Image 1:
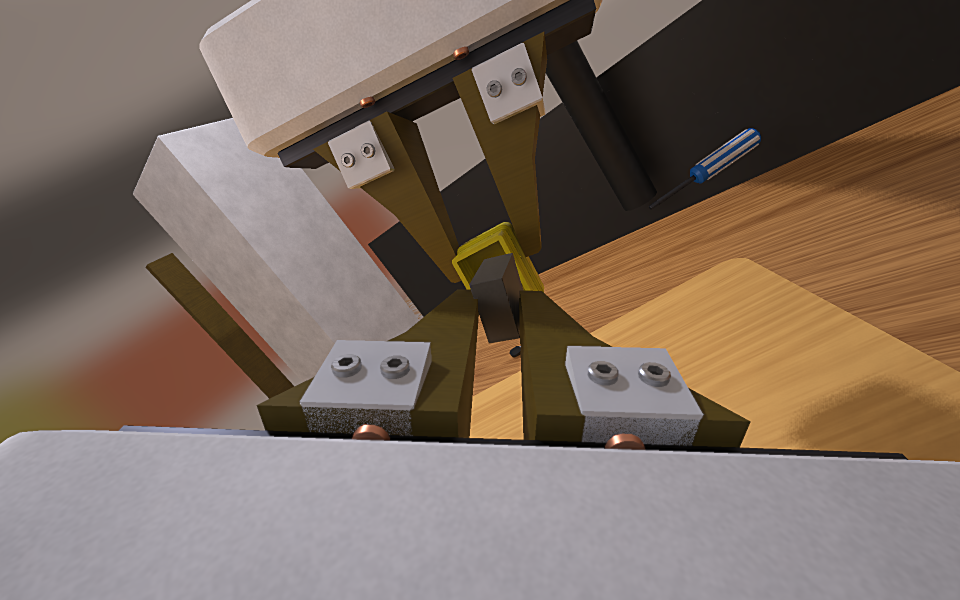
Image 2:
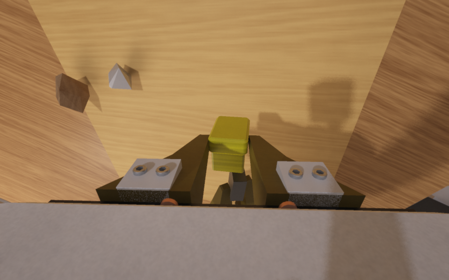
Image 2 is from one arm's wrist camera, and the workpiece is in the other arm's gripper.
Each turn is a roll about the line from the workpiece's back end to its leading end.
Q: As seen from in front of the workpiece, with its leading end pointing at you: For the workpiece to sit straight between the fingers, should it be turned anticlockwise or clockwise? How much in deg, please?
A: anticlockwise, 17°
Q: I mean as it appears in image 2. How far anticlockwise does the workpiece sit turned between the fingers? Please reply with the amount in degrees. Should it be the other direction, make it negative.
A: -17
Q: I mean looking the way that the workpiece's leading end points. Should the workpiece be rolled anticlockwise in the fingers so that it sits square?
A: no
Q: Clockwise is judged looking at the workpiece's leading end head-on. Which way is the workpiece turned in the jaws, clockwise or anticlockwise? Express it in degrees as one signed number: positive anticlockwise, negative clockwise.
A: -17
